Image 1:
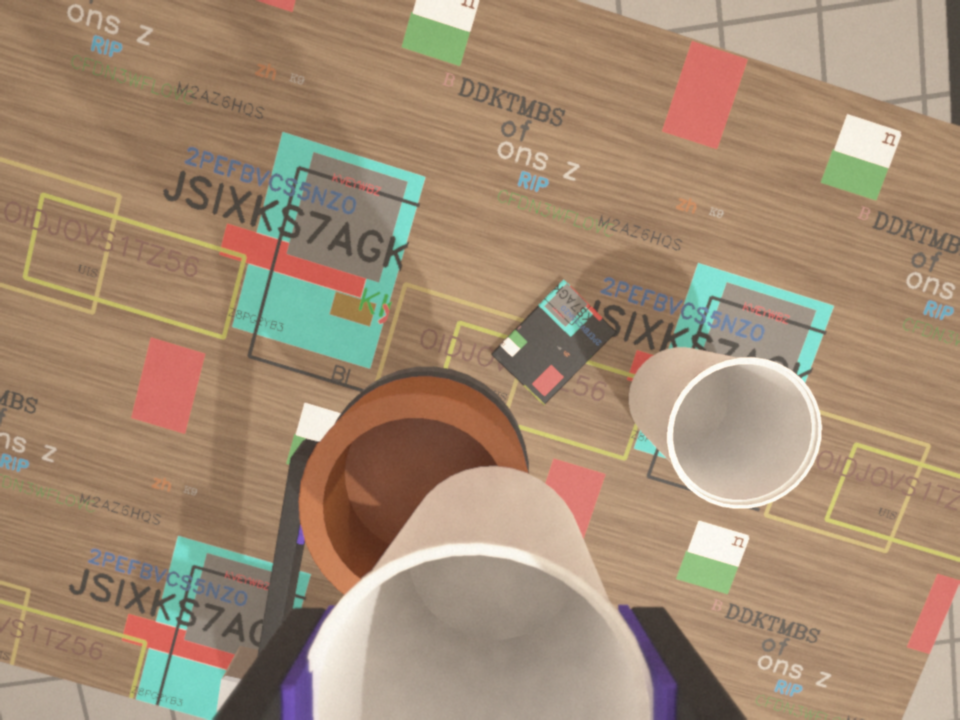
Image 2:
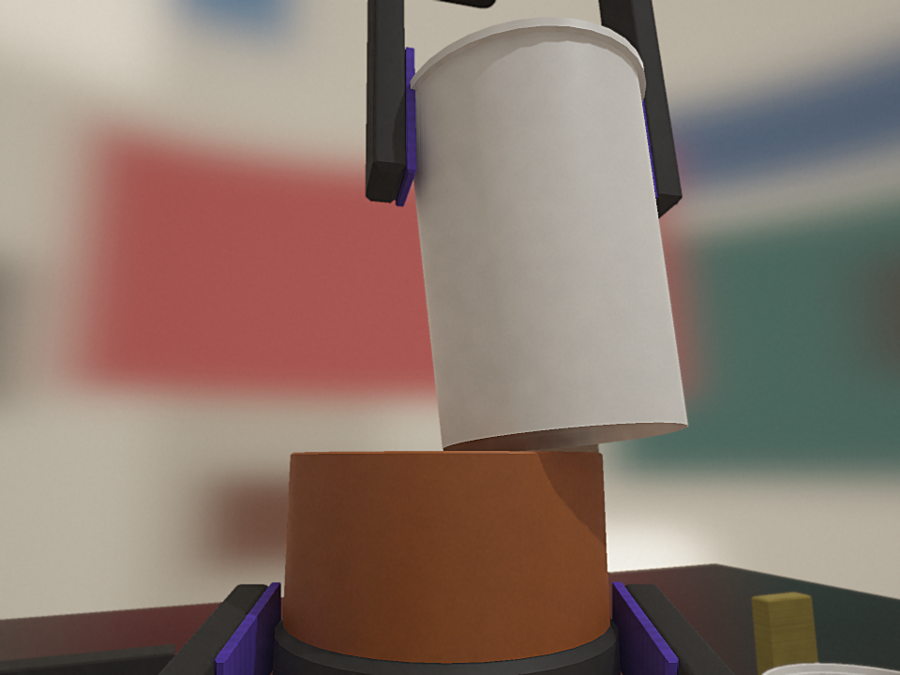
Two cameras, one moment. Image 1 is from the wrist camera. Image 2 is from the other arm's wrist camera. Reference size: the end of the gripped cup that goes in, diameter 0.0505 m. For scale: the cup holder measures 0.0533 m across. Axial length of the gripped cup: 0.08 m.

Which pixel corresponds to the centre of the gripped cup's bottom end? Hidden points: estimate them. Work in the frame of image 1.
(493, 554)
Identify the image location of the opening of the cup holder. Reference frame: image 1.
(416, 509)
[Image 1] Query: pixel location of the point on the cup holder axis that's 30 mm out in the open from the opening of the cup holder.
(404, 552)
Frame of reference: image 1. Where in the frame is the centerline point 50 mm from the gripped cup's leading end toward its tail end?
(484, 635)
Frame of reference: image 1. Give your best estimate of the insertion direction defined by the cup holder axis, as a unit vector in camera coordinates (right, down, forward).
[0.00, -0.13, 0.99]
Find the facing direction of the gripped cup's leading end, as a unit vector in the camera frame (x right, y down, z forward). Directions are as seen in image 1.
[0.06, -0.05, 1.00]
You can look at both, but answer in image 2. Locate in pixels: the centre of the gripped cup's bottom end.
(561, 439)
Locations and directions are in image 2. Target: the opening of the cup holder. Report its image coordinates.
(446, 453)
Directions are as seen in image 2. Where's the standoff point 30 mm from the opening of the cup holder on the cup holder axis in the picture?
(446, 320)
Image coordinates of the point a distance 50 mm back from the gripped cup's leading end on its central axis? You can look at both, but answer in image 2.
(534, 222)
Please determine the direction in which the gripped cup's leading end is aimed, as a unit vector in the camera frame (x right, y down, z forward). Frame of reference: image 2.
[0.08, 0.97, -0.24]
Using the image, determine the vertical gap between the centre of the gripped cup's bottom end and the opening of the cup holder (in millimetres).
2.7 mm
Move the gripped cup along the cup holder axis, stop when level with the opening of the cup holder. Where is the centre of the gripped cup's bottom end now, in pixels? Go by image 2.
(561, 452)
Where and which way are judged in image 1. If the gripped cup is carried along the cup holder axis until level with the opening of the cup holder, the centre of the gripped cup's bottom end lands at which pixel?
(493, 550)
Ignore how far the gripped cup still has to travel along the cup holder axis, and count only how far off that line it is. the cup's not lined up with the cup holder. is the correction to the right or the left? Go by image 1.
to the left
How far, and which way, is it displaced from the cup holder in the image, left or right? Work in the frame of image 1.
23.0 mm right
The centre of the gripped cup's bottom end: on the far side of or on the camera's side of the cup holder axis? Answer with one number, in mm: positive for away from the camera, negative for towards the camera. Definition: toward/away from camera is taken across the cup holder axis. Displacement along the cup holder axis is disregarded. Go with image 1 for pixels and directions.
10.3
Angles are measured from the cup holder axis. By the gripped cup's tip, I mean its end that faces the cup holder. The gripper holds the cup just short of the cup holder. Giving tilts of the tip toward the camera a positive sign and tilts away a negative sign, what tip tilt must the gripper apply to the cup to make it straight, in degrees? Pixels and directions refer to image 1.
+4.2°
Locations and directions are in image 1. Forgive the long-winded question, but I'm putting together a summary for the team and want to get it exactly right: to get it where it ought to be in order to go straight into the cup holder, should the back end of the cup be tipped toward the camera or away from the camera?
Away
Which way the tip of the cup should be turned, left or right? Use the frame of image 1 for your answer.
It should be turned to the left.
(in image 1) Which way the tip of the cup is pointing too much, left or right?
It points too much to the right.
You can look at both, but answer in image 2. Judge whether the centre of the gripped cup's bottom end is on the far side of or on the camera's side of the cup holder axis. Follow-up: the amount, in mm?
Camera's side, 4.5 mm
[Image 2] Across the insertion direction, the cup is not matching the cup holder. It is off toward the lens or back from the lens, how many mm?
Toward the lens, 4.5 mm.
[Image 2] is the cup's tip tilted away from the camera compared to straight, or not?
no
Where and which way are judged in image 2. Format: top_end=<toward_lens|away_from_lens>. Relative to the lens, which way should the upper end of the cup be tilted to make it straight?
top_end=toward_lens
